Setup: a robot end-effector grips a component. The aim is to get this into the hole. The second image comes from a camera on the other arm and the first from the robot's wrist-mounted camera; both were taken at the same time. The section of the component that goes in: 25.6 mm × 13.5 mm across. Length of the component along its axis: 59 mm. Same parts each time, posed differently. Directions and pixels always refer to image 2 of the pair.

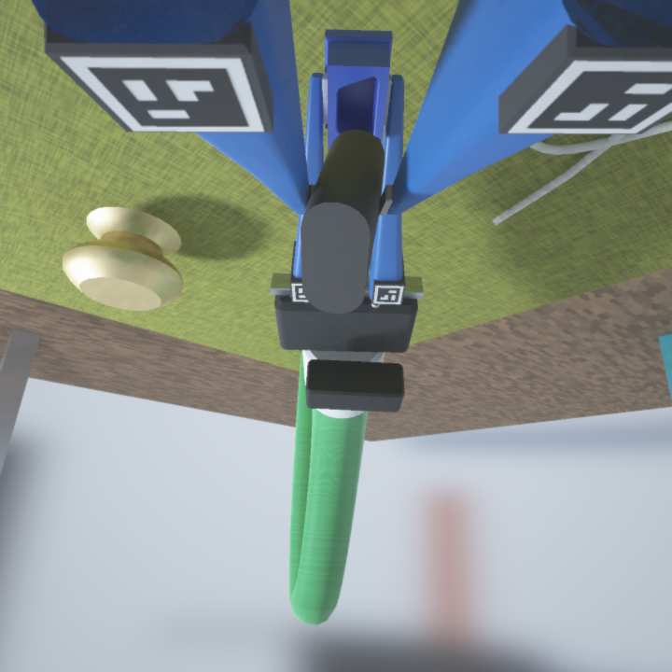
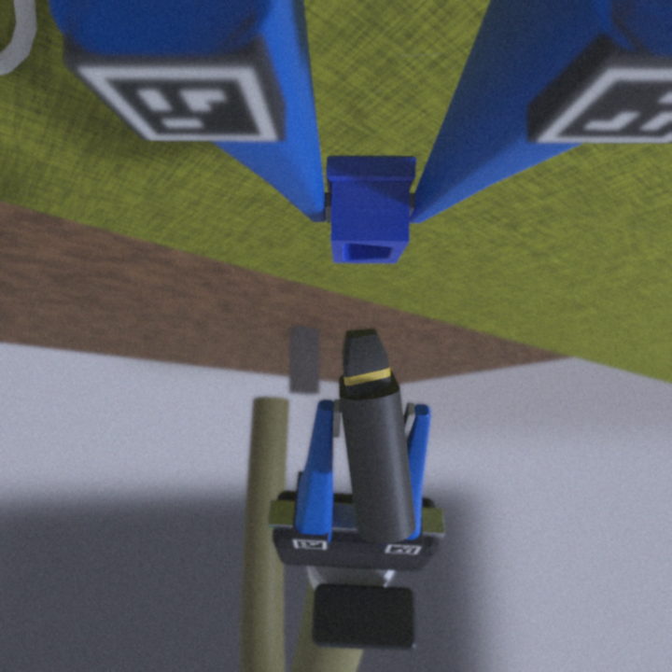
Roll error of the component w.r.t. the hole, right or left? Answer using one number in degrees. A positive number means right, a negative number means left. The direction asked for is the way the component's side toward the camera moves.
0
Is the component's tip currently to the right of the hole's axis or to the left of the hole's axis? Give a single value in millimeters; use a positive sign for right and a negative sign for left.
-1.5
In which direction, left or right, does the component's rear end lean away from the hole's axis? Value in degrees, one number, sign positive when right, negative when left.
8
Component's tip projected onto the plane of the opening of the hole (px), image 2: (362, 250)

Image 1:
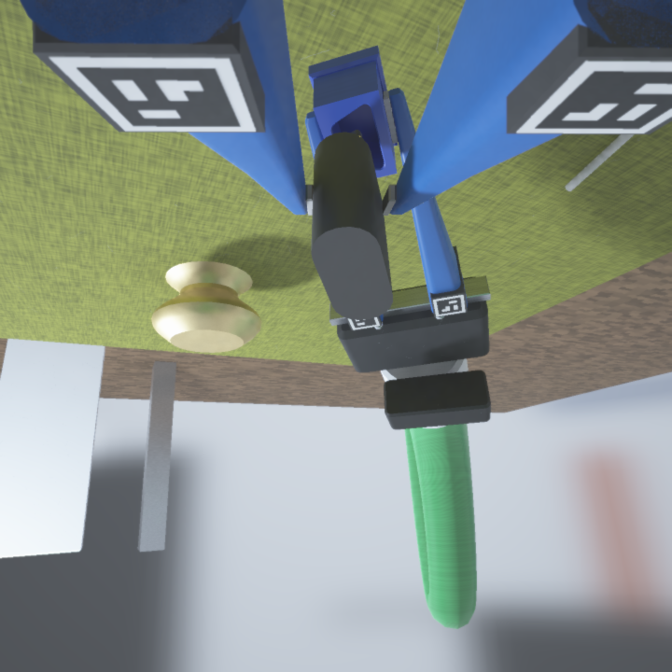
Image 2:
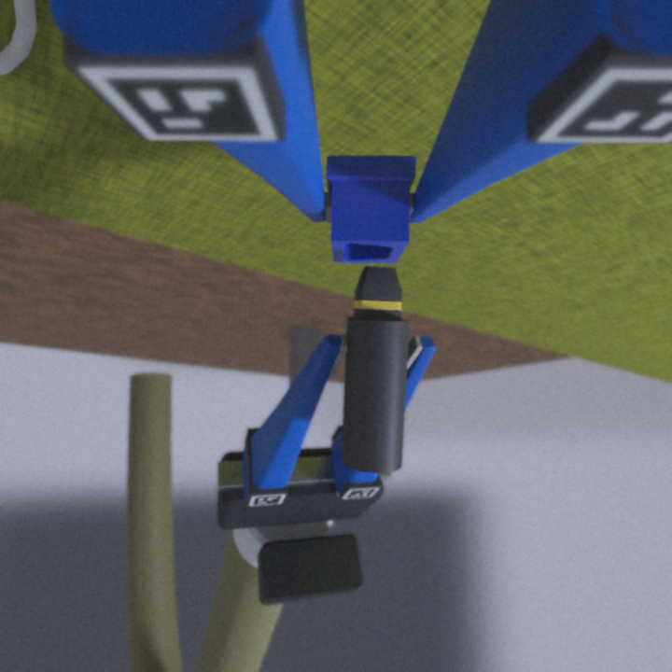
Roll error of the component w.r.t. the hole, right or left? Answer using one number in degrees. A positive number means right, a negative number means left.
1
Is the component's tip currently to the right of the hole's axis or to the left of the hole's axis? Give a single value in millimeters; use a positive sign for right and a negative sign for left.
3.7
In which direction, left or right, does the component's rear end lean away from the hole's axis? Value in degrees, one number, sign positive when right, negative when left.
-2
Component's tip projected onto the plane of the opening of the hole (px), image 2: (378, 252)

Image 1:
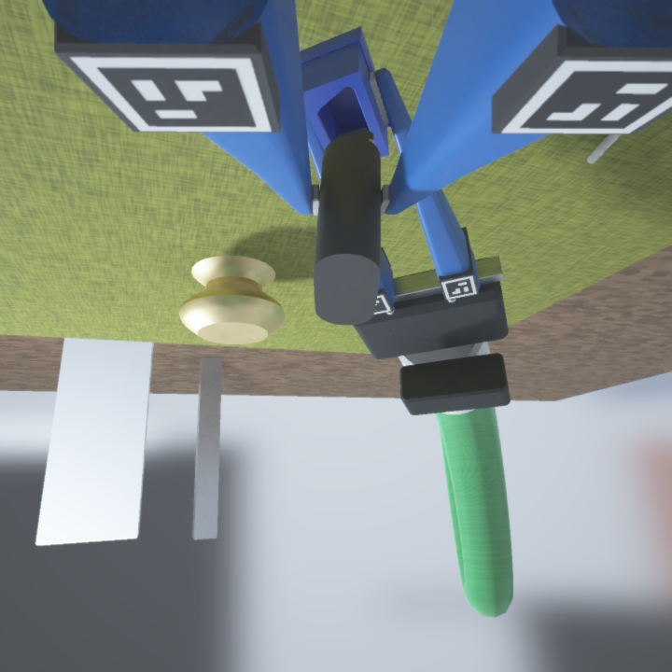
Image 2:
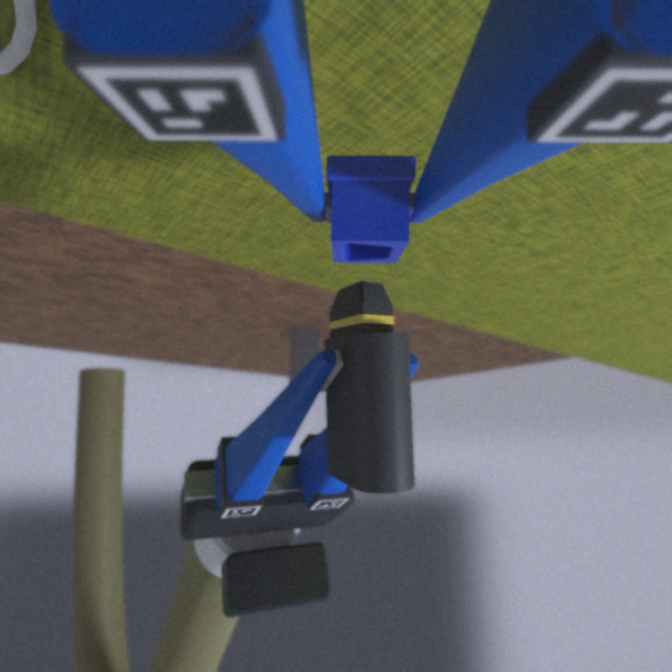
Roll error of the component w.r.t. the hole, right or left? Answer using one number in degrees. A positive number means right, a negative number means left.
22
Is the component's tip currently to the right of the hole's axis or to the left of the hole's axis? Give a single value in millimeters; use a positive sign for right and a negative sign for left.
-1.5
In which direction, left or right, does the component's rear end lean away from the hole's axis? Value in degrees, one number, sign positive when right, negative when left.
3
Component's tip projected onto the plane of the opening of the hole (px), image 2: (362, 252)

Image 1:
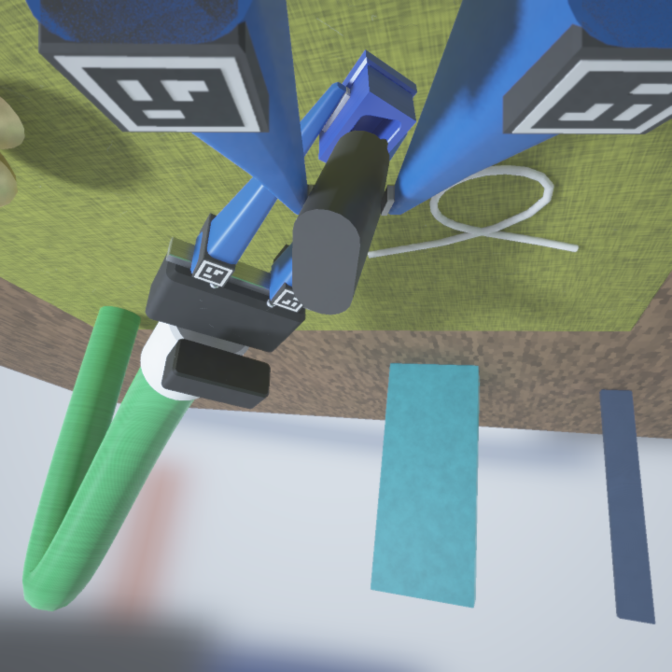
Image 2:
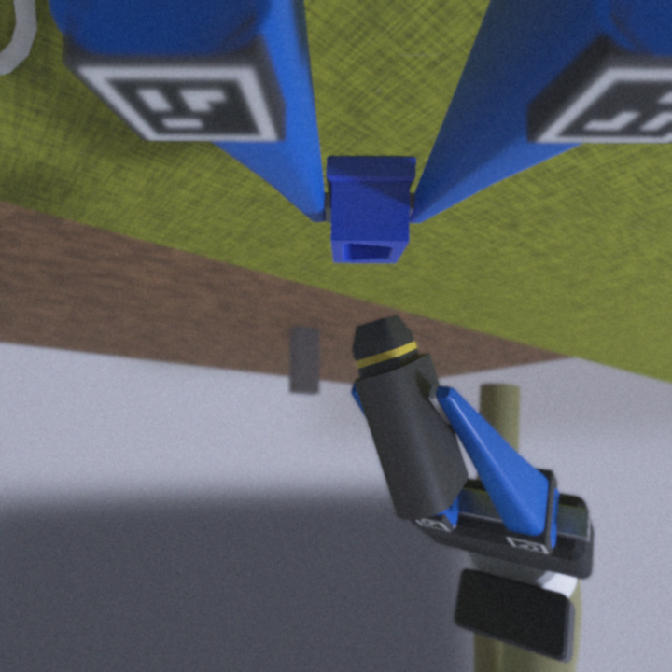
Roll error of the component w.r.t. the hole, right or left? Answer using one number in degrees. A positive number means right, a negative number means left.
-30
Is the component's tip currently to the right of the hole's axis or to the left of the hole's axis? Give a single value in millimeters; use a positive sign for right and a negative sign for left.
4.0
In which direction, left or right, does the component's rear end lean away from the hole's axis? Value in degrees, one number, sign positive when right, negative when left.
18
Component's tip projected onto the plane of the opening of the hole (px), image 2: (379, 256)

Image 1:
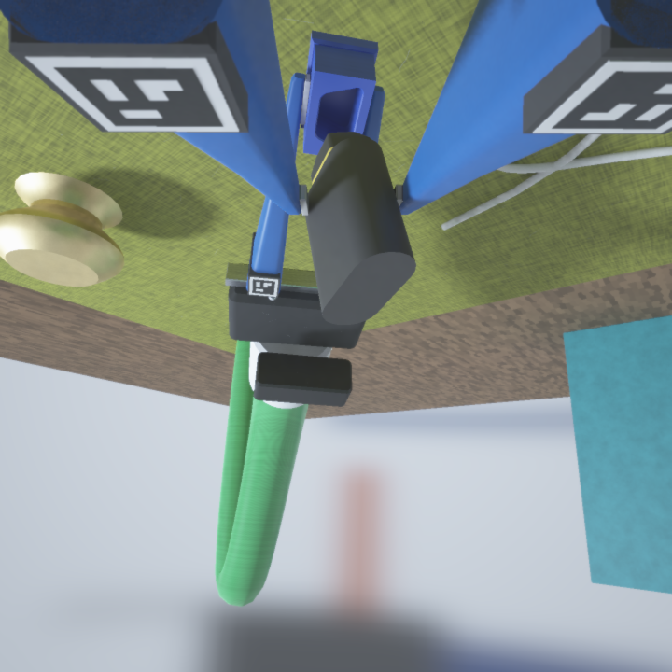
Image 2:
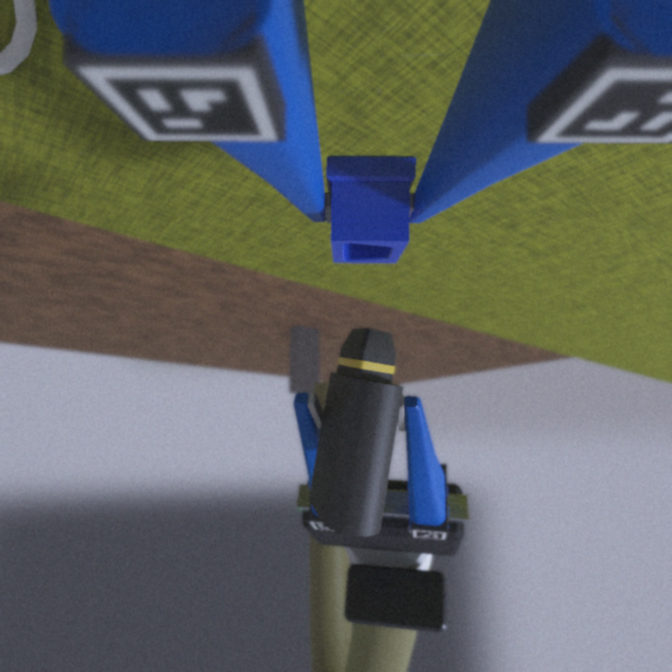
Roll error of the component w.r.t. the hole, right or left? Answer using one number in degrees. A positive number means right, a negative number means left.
15
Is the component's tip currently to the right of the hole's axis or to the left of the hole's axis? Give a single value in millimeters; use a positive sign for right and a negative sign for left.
2.0
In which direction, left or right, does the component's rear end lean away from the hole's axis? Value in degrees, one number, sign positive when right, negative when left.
-9
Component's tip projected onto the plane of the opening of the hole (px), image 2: (373, 256)
